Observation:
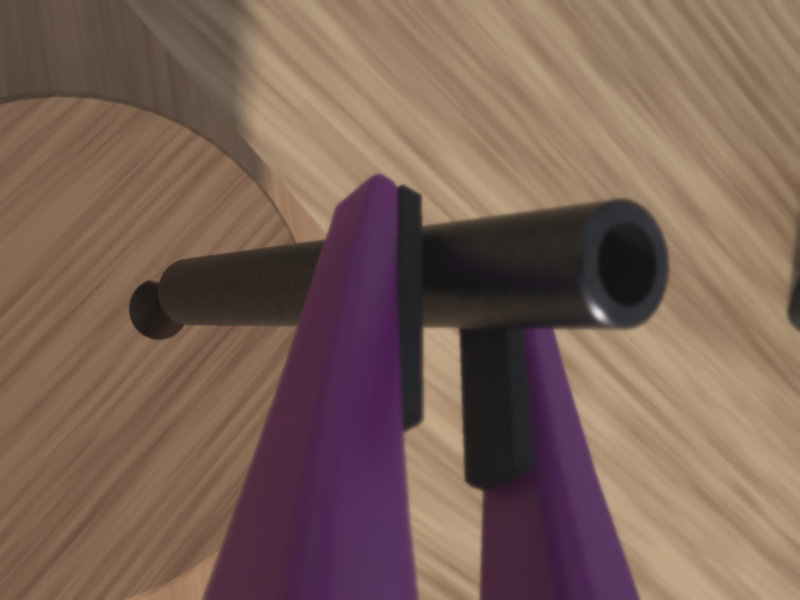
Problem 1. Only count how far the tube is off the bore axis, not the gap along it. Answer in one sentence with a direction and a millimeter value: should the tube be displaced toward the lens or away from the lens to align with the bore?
It should be displaced 5 mm away from the lens.

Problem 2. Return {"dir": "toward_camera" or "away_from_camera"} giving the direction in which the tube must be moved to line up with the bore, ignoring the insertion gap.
{"dir": "away_from_camera"}

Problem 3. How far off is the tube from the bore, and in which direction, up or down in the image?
2 mm up

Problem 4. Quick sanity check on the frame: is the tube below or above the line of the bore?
Above
